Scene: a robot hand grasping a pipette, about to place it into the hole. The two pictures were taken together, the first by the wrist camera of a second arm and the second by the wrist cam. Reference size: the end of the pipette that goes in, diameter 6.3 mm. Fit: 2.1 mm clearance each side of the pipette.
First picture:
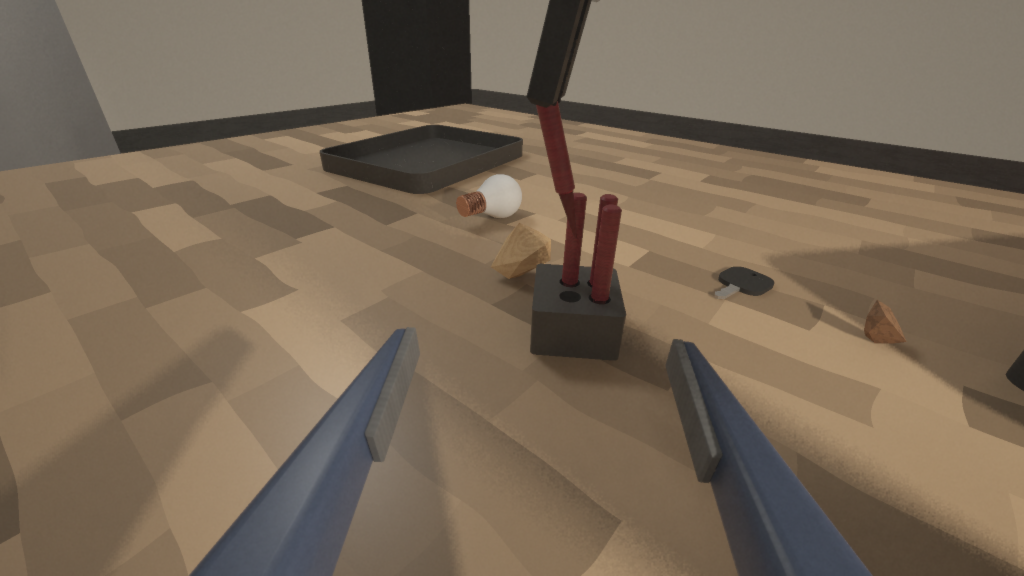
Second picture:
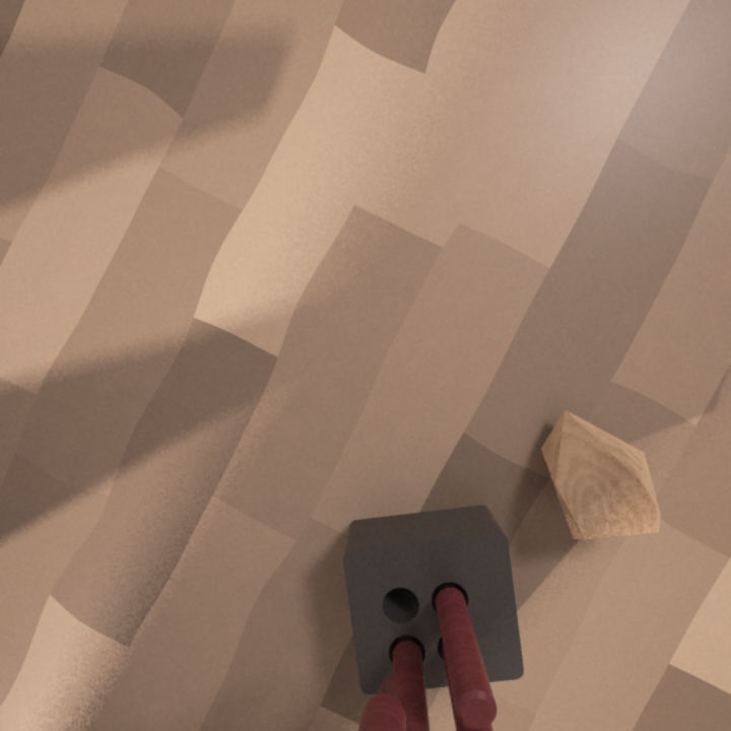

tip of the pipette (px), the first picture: (575, 237)
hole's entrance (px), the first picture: (570, 296)
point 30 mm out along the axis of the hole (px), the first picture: (575, 239)
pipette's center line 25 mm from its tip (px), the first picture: (563, 182)
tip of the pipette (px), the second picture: (388, 677)
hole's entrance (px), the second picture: (400, 605)
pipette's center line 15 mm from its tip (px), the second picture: (385, 703)
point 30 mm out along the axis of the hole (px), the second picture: (404, 671)
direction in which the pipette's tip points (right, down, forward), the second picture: [0.09, 0.22, 0.97]
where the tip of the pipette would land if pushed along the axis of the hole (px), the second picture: (388, 605)
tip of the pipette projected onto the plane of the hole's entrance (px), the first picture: (569, 300)

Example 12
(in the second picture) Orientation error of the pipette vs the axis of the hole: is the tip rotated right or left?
right

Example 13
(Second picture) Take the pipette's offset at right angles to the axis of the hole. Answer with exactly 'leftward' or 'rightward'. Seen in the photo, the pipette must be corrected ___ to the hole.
rightward

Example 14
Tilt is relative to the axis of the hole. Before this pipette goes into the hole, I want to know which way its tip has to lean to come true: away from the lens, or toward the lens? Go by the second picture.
Toward the lens

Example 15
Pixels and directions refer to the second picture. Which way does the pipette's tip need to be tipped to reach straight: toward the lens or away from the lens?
Toward the lens, by 16°.
